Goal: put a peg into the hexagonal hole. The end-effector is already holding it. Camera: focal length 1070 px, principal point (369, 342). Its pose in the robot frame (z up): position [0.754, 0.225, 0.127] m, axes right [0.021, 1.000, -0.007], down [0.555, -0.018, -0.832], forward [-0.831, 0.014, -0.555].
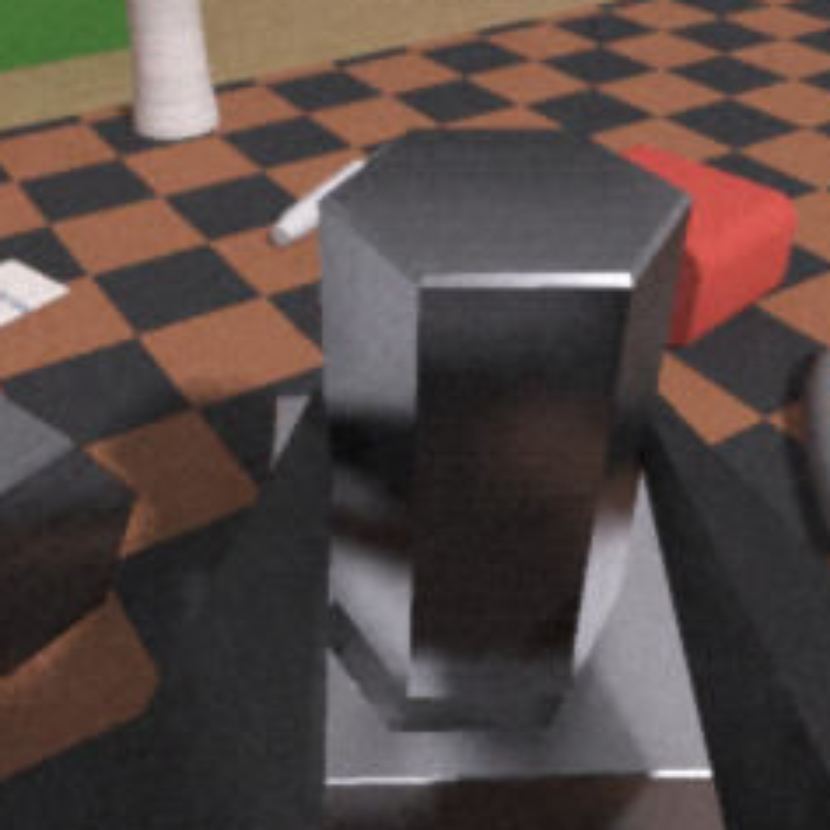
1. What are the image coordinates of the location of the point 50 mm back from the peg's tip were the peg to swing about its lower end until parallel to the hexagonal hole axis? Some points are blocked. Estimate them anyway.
(498, 264)
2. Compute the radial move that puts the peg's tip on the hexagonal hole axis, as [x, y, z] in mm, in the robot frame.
[1.5, -2.4, 0.0]
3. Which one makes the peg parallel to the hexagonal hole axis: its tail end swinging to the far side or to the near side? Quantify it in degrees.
Far side, 1°
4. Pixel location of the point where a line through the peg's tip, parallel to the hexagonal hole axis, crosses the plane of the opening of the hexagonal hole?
(474, 614)
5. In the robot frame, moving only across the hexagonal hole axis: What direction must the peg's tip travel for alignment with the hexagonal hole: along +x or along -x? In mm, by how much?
+x, 1.5 mm
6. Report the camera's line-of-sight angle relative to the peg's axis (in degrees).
42°
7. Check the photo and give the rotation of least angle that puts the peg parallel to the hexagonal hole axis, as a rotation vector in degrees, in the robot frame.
[0, -1, 0]
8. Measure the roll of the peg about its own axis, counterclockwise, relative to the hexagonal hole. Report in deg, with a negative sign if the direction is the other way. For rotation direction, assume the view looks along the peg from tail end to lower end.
-1
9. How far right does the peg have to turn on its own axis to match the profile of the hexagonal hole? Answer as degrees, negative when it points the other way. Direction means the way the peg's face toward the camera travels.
+1
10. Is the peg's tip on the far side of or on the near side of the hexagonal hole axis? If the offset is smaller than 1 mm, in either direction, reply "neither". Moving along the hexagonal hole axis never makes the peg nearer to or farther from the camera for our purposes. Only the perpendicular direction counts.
Far side
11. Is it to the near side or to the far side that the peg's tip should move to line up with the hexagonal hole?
Near side
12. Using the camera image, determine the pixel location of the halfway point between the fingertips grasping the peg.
(481, 398)
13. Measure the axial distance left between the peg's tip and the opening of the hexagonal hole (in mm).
3.7 mm
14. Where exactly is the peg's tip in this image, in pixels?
(475, 595)
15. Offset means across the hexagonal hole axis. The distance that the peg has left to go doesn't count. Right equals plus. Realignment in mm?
-2.2 mm
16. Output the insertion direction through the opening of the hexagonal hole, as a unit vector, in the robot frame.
[0.00, 0.00, -1.00]
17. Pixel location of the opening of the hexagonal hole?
(457, 623)
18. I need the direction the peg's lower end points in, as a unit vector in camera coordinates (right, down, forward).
[0.01, 0.82, 0.58]
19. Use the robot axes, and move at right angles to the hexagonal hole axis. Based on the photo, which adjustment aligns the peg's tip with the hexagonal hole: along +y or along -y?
-y
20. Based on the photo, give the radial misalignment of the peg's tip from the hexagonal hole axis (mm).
2.8 mm
